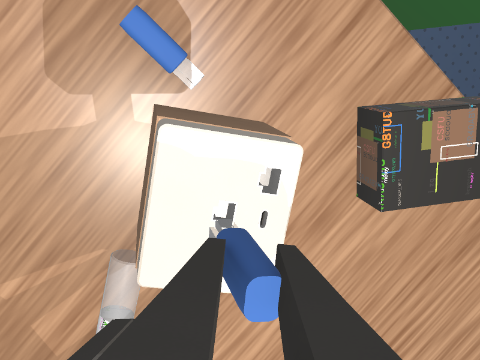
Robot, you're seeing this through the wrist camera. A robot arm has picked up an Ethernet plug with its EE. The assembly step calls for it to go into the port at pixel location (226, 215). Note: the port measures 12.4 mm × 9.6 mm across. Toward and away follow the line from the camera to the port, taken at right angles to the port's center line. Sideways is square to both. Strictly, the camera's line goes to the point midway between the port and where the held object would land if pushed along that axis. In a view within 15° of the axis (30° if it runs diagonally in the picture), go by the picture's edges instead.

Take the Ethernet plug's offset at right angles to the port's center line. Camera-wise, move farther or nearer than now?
Farther

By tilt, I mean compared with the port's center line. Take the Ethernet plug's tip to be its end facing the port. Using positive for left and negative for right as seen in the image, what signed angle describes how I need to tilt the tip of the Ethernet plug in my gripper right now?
-3°

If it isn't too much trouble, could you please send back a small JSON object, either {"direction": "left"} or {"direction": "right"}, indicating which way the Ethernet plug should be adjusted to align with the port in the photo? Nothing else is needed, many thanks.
{"direction": "right"}

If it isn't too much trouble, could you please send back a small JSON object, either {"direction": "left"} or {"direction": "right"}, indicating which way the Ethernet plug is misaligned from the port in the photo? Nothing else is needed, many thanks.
{"direction": "left"}

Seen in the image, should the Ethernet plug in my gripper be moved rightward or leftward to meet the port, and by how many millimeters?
Rightward, 4.7 mm

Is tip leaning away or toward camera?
toward

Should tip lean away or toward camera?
away

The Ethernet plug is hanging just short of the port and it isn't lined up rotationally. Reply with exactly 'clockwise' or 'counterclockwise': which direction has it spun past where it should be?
counterclockwise

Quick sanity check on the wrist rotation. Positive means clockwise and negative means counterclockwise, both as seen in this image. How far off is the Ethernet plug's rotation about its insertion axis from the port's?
-5°

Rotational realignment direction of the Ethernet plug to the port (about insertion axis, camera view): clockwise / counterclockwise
clockwise
